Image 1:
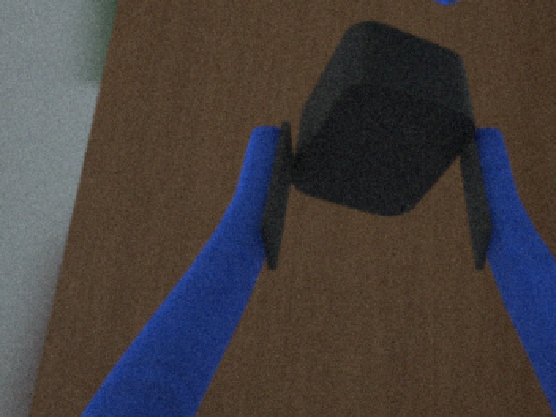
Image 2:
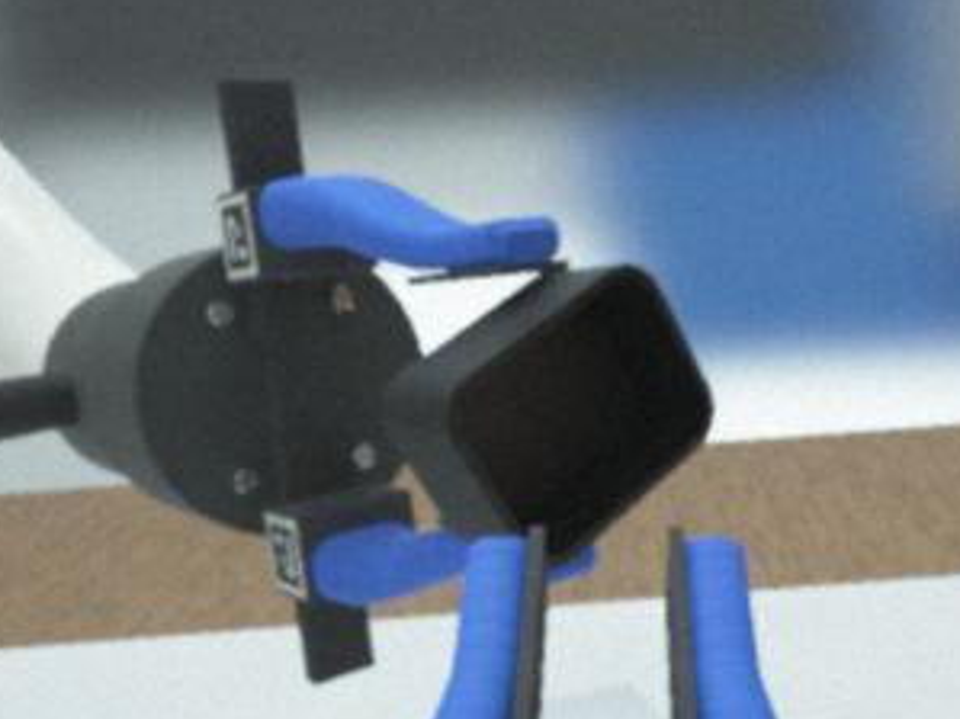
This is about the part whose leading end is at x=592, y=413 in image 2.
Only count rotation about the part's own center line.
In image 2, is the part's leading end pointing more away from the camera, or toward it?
toward

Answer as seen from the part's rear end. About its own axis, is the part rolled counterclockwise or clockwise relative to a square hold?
clockwise

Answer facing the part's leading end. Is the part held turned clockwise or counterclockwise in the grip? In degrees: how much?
25° counterclockwise
